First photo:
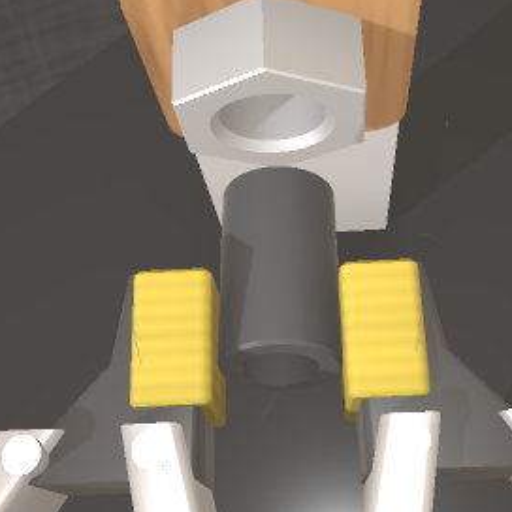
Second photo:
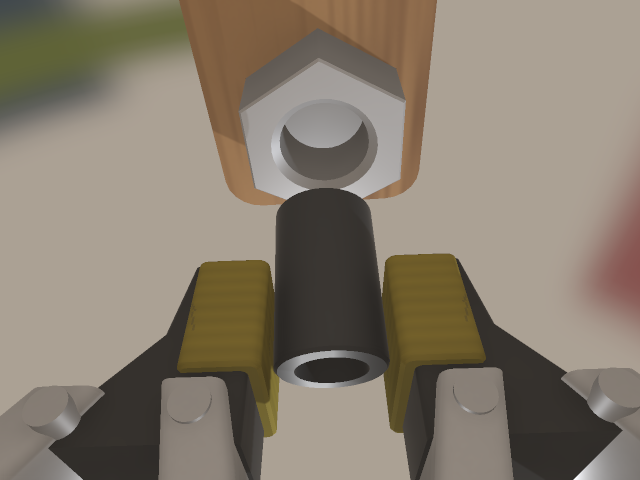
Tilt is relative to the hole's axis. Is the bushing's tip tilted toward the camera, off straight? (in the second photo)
Yes.

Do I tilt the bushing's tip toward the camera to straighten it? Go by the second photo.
No.

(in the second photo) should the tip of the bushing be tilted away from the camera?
yes

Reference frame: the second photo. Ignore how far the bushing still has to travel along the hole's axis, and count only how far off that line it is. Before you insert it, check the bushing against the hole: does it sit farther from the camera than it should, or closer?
Farther
